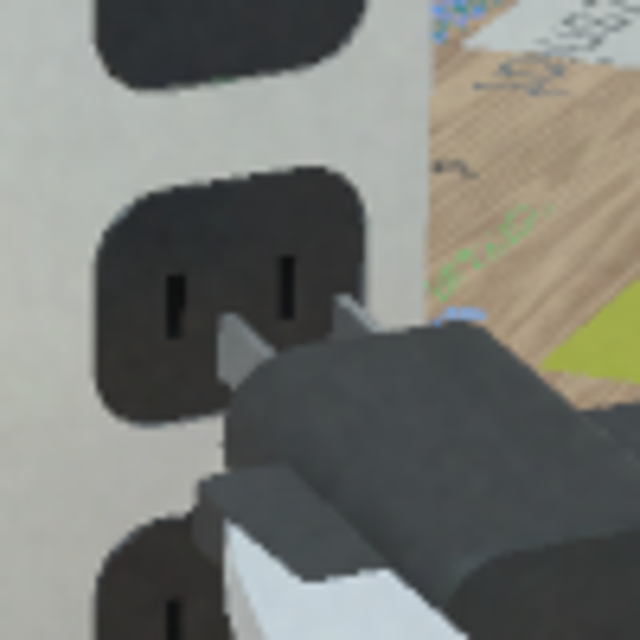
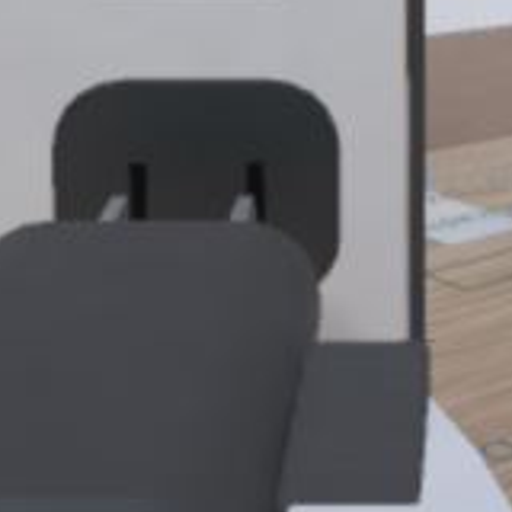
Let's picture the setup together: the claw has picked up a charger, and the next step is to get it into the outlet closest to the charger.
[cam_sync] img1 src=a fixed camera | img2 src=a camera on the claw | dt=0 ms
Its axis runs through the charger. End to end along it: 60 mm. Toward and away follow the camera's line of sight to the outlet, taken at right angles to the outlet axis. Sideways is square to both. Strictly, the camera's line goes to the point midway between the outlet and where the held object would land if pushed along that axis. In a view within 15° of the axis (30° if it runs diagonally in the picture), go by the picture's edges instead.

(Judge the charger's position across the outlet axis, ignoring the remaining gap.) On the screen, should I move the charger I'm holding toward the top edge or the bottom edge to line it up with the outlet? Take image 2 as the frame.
top
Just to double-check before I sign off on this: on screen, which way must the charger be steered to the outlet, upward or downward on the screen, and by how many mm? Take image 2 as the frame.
Upward, 0.7 mm
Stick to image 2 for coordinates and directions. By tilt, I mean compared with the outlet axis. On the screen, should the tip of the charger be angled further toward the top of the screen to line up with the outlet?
No
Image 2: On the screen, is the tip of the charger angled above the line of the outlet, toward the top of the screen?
Yes
